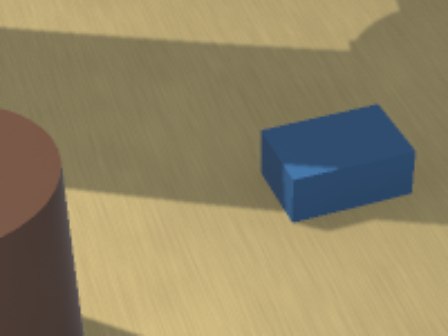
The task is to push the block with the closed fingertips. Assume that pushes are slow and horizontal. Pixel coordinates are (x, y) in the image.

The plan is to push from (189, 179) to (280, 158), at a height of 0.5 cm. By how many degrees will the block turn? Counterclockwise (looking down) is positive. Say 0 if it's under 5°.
-14
